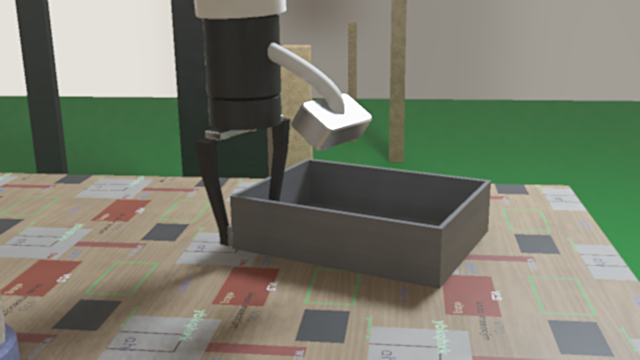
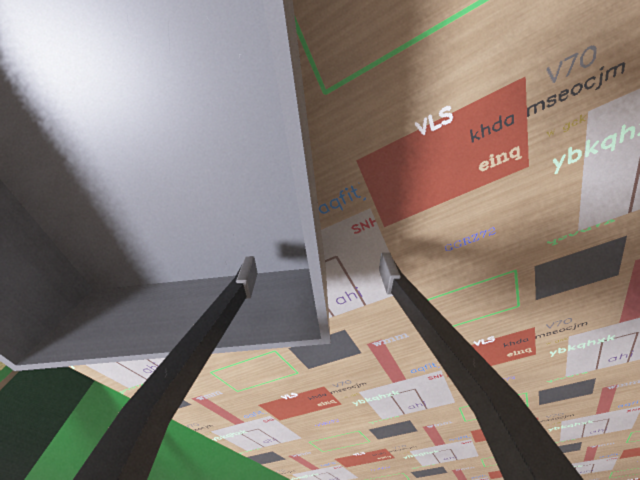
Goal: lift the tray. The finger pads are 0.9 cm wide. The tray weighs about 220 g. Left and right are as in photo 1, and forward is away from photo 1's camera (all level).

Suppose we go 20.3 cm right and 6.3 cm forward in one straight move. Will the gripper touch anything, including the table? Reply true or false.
true
